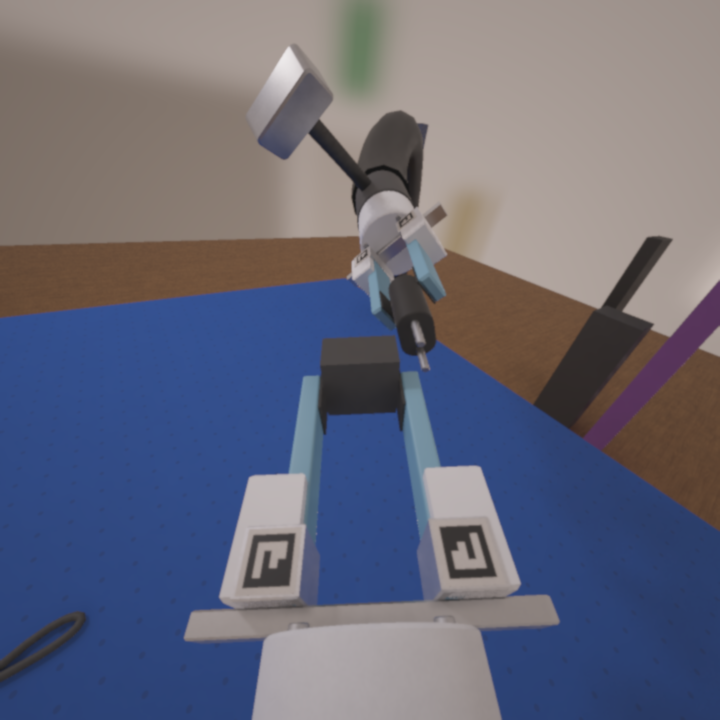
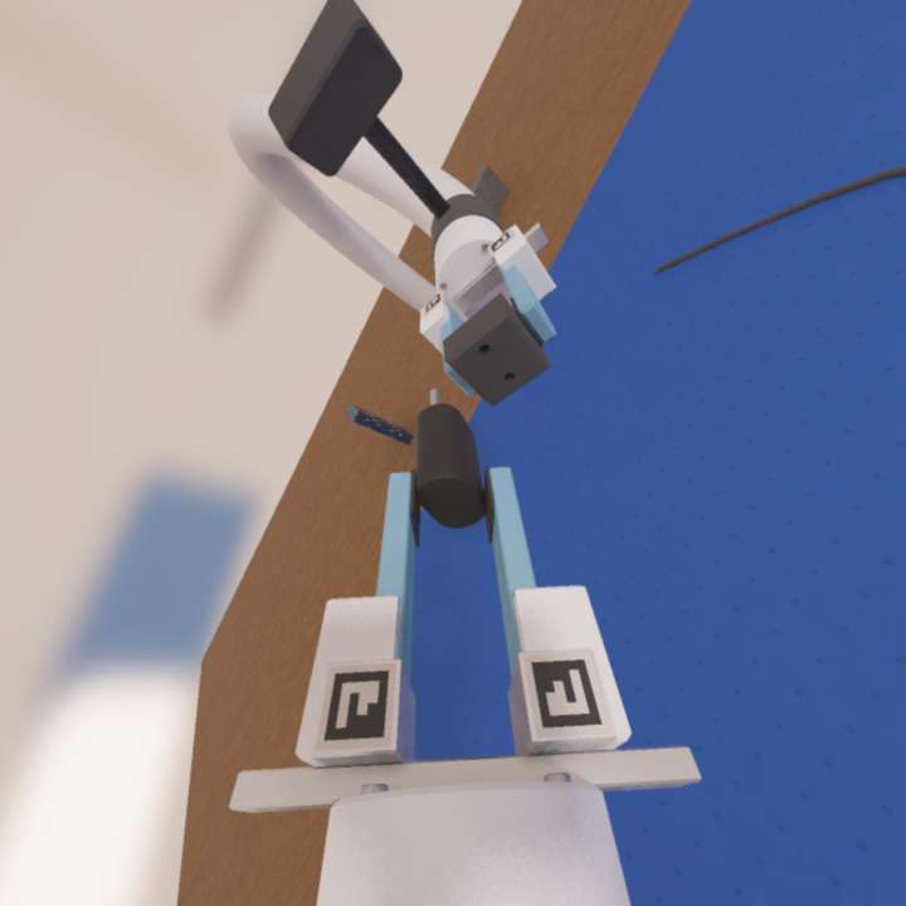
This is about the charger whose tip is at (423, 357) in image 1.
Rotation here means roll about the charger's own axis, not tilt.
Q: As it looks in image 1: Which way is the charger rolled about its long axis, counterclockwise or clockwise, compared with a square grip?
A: clockwise
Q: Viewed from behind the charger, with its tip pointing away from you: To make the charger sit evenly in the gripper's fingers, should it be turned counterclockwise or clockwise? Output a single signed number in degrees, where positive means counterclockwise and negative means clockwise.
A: -25
